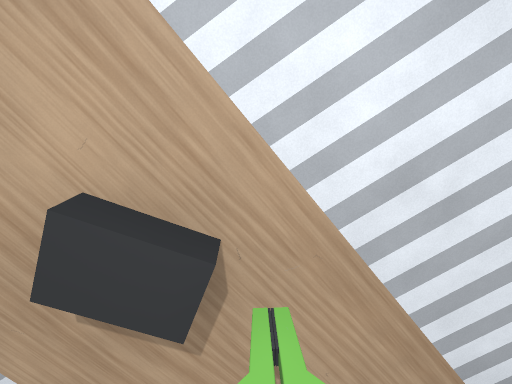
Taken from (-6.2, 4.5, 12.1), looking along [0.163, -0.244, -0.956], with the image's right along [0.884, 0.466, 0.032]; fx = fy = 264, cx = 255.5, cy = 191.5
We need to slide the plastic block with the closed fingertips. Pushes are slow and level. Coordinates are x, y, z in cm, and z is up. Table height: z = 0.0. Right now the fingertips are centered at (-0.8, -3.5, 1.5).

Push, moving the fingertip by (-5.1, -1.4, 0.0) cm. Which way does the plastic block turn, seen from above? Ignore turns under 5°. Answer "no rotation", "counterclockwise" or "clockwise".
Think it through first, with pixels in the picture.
The push goes from (270, 315) to (162, 299).
In the picture, it goes mostly left.
The center of mass is at (132, 268). Projected to the push's height, it's at (129, 272).
The push's line passes below the center of mass.
Pushing left, below the center of mass, turns it clockwise.
Answer: clockwise

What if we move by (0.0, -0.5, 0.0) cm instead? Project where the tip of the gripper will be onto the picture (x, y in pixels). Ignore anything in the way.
(265, 323)

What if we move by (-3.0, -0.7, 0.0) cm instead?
(207, 303)

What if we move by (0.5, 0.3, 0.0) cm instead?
(282, 315)
